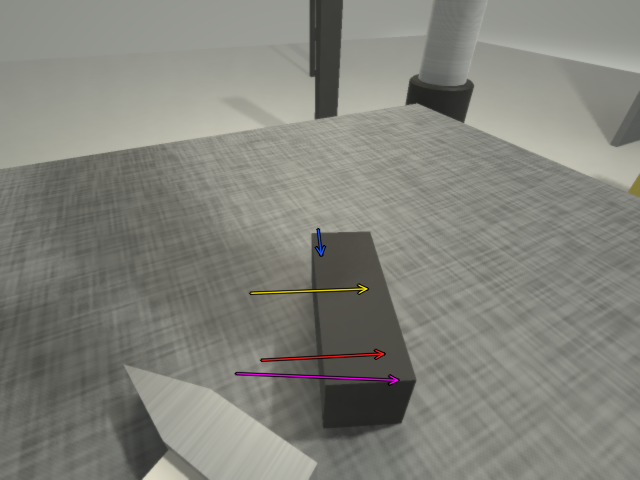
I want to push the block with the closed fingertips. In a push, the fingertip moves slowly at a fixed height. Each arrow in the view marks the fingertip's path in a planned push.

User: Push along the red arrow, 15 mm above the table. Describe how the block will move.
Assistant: It slides, and turns counterclockwise by about 50° (seen from above).
